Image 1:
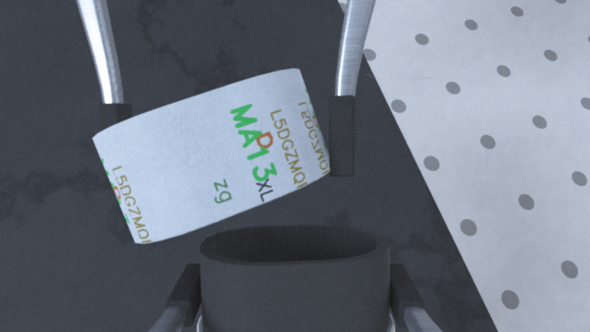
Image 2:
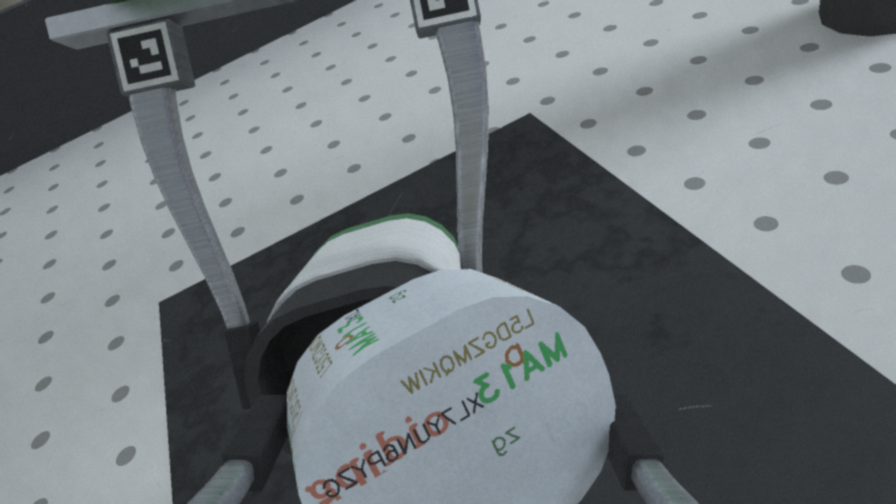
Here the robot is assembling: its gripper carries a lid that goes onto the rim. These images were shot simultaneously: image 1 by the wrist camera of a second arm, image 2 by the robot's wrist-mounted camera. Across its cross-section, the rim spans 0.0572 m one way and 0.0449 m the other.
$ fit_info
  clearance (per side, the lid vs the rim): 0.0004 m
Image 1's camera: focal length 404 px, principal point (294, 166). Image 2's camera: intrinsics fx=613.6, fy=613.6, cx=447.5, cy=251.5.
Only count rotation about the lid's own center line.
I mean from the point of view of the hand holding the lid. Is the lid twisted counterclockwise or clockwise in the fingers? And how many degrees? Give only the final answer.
Counterclockwise, 25 degrees

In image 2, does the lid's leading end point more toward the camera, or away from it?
Away
